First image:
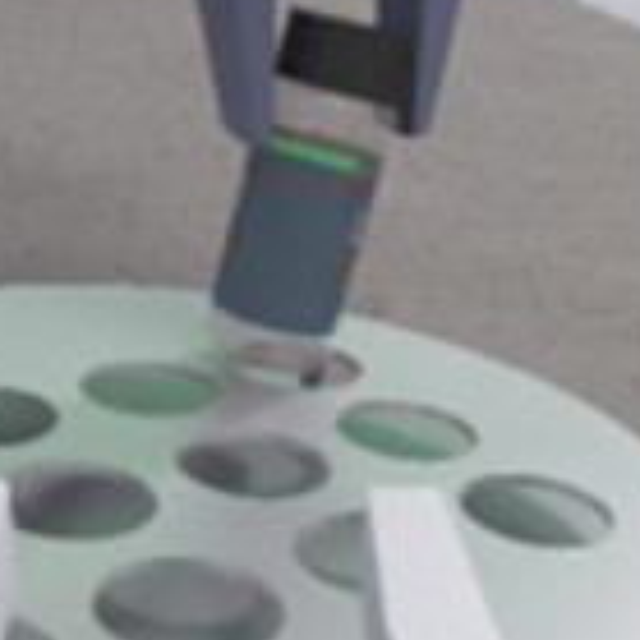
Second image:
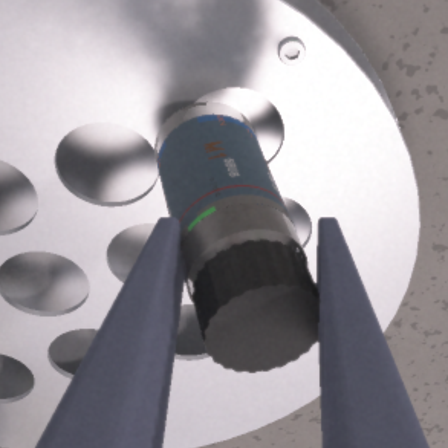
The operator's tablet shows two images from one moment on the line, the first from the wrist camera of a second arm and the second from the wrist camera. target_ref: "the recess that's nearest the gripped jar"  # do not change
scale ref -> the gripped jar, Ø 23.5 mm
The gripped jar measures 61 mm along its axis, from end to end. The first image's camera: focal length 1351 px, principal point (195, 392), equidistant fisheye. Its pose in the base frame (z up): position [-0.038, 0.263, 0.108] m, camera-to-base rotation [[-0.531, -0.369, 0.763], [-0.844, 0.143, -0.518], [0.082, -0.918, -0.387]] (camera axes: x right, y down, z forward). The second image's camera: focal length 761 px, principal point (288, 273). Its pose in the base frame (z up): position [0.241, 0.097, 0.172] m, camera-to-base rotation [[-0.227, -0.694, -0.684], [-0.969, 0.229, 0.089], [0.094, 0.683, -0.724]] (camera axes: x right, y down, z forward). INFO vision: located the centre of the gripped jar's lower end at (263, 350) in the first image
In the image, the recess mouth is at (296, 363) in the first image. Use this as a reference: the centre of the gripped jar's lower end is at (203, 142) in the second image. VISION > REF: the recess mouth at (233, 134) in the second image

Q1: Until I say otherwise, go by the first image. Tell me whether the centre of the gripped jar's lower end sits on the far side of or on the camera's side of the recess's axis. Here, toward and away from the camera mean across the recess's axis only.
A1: camera's side

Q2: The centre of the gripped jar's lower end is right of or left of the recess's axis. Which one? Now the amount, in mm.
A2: left, 6.4 mm

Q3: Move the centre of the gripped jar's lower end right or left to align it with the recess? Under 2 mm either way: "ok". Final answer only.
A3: right

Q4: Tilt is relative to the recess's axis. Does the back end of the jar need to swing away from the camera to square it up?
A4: No

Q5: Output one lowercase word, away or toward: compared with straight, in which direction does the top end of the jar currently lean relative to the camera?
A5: away

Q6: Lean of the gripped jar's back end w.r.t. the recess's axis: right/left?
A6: right

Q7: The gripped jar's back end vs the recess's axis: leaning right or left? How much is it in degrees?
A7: right, 9 degrees
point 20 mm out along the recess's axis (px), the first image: (308, 260)
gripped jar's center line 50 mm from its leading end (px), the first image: (335, 84)
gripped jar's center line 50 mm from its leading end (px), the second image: (251, 287)
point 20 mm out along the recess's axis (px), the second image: (237, 185)
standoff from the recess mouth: 2.9 mm
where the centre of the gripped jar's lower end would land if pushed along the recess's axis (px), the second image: (203, 135)
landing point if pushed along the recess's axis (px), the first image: (261, 365)

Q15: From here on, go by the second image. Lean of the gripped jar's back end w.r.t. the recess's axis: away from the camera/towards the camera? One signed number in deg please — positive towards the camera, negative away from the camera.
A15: 0

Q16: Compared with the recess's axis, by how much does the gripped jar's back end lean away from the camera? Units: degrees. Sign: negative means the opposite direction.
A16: 0
